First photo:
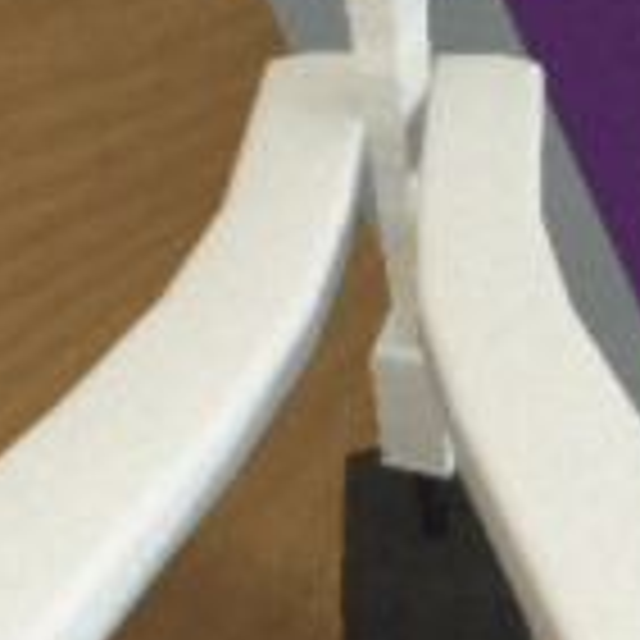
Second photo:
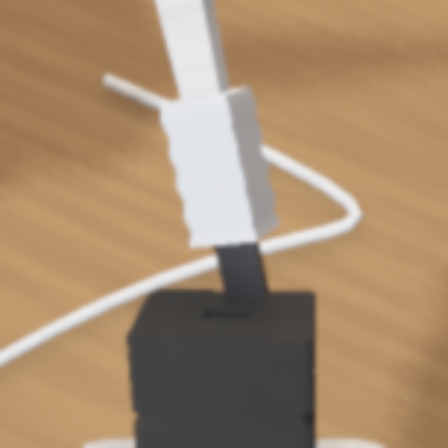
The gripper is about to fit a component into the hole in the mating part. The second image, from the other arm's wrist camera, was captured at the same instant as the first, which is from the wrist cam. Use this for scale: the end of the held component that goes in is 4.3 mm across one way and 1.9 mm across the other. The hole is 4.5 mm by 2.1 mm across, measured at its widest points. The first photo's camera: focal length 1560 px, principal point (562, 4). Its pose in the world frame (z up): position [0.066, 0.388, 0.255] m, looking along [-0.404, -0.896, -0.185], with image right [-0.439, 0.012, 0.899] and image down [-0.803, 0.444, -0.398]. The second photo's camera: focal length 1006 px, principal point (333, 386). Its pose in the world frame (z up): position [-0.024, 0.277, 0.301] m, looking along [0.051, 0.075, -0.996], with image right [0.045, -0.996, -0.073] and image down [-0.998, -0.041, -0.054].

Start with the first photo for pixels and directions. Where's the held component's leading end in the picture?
(433, 483)
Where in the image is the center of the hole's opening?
(433, 518)
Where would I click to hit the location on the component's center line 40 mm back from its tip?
(398, 105)
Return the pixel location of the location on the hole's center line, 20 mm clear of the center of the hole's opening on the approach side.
(426, 314)
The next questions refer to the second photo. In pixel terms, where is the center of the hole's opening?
(226, 313)
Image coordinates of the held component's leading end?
(250, 299)
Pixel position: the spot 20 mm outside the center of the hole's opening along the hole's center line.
(218, 94)
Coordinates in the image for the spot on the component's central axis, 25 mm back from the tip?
(189, 20)
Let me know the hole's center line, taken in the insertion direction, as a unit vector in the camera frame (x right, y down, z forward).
[-0.01, 0.92, 0.40]
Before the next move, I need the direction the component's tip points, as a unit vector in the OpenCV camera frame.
[0.18, 0.92, 0.36]
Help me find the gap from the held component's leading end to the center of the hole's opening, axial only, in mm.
1.5 mm
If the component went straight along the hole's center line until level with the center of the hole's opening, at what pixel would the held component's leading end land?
(250, 314)
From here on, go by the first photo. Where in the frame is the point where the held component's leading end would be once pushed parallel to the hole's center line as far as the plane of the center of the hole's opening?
(434, 497)
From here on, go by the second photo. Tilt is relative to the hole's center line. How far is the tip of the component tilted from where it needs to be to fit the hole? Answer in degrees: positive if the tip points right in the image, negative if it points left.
+10°
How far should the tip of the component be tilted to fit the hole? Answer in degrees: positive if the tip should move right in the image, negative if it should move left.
-10°
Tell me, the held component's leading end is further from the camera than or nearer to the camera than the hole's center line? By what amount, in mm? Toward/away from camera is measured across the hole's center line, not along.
nearer, 0.3 mm
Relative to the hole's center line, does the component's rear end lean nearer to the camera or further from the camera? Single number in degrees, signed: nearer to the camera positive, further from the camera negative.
-3
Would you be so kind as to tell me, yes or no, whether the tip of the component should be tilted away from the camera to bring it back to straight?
Yes
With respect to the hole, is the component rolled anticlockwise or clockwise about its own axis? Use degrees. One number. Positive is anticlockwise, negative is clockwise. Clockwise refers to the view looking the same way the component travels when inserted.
-20
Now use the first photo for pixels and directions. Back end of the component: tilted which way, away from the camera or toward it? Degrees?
Toward the camera, 11°
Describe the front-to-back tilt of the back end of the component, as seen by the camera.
Leaning toward the camera
